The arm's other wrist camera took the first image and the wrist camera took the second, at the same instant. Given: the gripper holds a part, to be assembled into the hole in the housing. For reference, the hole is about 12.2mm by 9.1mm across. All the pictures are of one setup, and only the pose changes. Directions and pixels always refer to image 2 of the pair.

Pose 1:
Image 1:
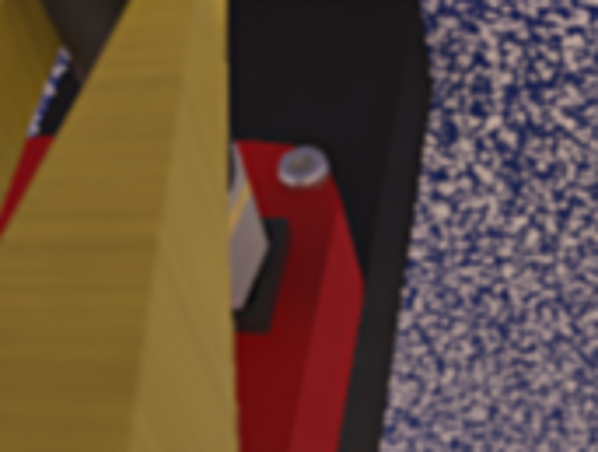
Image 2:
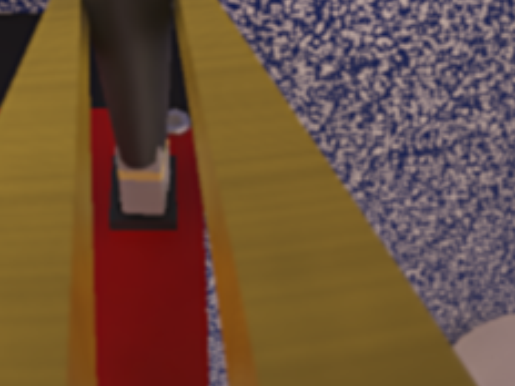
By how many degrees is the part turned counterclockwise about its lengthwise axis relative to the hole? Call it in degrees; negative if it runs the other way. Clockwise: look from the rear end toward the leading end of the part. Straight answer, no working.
-6
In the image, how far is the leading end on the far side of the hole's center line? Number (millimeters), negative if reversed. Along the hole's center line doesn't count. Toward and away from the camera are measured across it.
-2.0
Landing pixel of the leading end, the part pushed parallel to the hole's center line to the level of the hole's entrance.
(146, 195)

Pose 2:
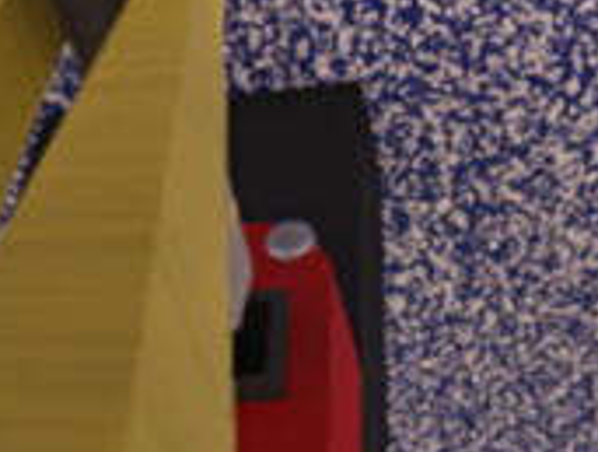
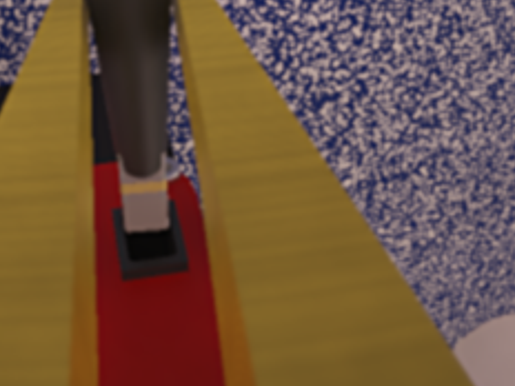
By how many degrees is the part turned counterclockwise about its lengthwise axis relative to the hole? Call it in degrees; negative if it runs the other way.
-5
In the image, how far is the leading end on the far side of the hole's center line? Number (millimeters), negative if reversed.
-0.4
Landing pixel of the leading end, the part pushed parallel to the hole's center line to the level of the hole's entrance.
(147, 235)

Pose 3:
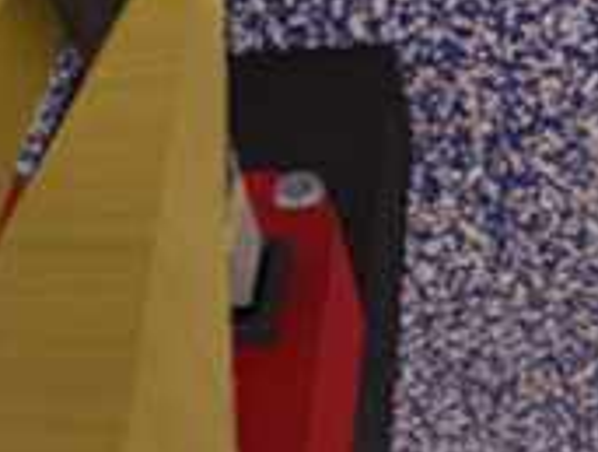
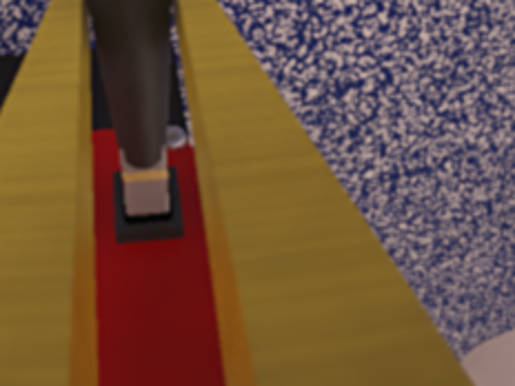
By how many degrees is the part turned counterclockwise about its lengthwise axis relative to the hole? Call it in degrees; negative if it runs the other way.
0
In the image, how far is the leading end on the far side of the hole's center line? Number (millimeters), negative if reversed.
0.0
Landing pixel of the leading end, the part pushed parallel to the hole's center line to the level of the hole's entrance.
(146, 198)

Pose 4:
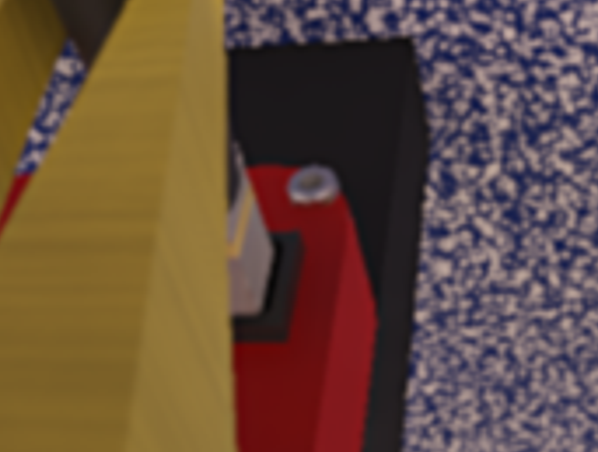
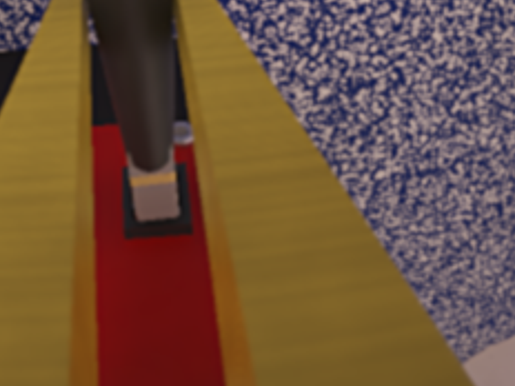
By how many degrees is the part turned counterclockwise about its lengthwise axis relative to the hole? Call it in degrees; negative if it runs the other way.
1
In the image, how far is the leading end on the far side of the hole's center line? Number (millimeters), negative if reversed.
-1.8
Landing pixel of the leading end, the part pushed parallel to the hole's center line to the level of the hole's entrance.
(156, 201)

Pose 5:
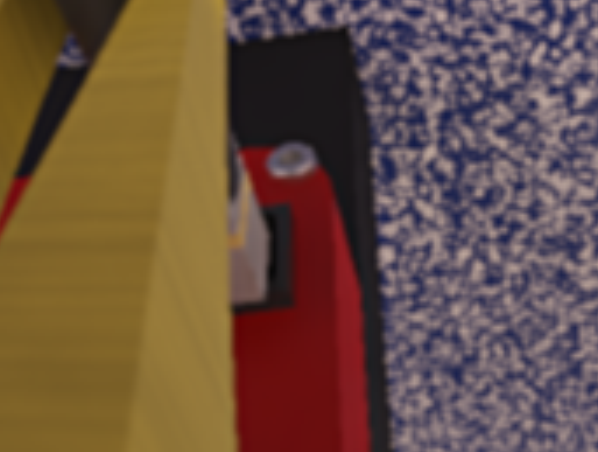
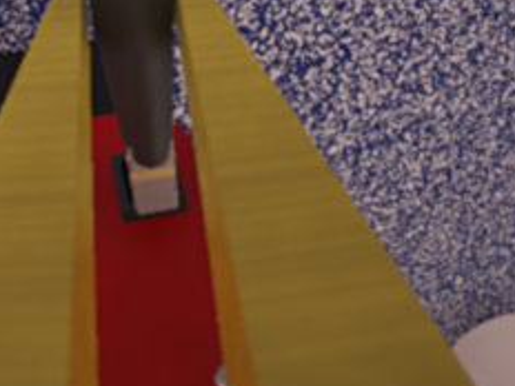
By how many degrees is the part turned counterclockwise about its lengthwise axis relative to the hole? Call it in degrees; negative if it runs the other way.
-2
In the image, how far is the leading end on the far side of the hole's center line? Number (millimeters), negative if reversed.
-5.3
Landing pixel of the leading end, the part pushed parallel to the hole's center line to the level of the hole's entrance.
(153, 197)

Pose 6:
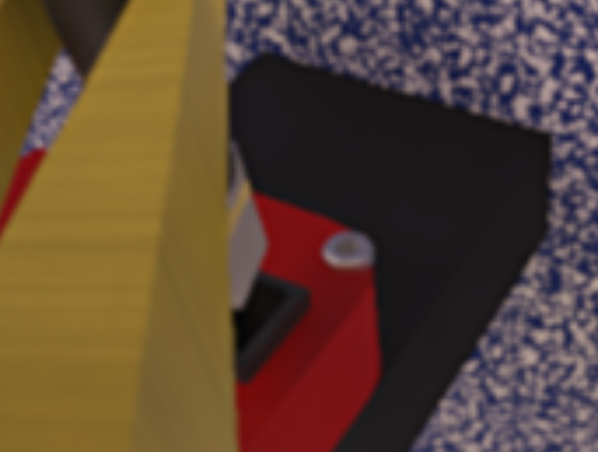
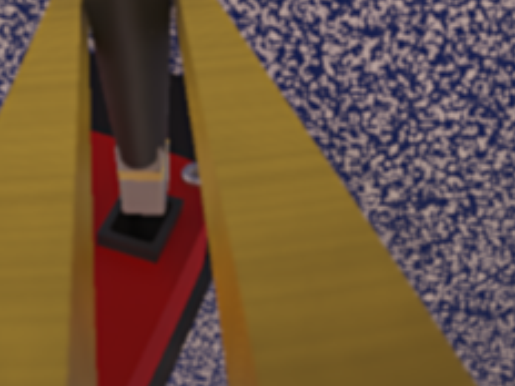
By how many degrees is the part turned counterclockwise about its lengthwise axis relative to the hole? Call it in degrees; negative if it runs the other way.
15
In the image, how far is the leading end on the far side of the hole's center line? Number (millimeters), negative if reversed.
-2.2
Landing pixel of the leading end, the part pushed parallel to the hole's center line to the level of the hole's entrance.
(144, 224)
